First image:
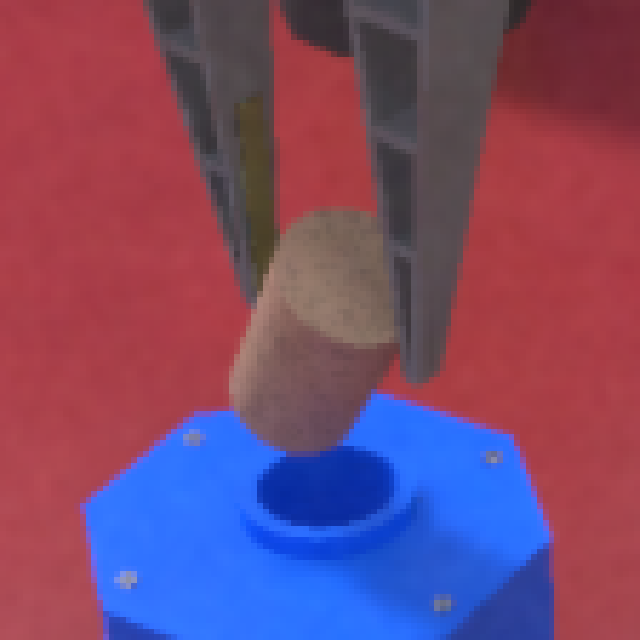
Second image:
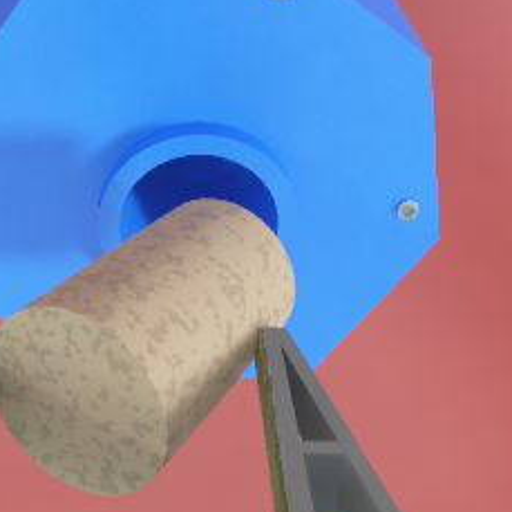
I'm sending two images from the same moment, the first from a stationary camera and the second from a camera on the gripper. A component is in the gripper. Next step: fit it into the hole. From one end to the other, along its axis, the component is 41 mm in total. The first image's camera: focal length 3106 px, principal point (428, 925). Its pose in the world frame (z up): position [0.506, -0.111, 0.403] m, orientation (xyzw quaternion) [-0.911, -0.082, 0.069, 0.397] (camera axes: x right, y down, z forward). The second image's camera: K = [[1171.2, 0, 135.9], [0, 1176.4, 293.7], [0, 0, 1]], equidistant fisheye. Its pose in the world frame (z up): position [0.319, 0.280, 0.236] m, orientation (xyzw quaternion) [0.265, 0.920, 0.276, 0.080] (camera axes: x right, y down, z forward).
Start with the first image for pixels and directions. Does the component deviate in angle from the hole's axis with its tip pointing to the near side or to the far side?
Far side
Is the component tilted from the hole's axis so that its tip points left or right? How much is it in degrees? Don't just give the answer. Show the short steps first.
Tip at (293, 396)
30 mm back along its center line: (335, 310)
If it were straight, that would be at (279, 257)
The difference has a component of 50.6 px right
At about 5.5 px/mm, that's 50.6 / 5.5 = 9.2 mm
Its rear end leans asin(9.2 / 30) = 18° that way, so its tip points left
Answer: 18° left
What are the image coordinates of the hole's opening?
(326, 485)
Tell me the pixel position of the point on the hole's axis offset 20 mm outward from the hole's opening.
(318, 398)
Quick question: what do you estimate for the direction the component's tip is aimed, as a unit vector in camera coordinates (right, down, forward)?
[-0.29, 0.37, 0.88]
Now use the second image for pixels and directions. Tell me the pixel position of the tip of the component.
(222, 273)
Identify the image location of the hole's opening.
(198, 226)
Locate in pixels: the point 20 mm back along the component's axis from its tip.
(157, 331)
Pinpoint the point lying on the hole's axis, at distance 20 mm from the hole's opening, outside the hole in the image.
(204, 289)
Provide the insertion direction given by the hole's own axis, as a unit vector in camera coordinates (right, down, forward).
[0.00, -0.55, 0.83]
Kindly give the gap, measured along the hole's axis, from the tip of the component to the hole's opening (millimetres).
21.1
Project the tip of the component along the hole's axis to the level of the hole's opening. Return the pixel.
(214, 207)
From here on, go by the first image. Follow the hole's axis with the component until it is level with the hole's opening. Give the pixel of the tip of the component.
(303, 489)
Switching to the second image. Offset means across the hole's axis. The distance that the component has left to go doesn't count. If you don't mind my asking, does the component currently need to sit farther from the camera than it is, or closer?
farther
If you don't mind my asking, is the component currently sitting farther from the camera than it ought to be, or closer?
closer
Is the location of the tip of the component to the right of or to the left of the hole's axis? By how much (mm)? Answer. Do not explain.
3.1 mm right
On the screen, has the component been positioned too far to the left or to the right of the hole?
It has been positioned too far to the right.
